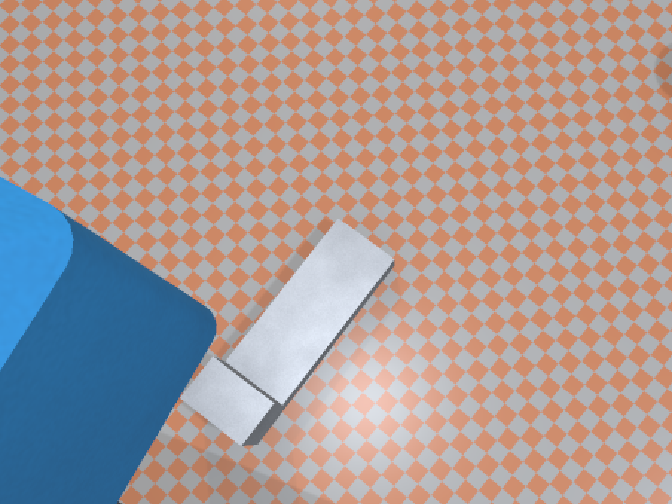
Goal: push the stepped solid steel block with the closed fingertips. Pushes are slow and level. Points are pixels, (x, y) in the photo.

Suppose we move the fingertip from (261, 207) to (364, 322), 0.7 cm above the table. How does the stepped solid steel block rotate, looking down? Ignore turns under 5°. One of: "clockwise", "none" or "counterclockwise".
clockwise
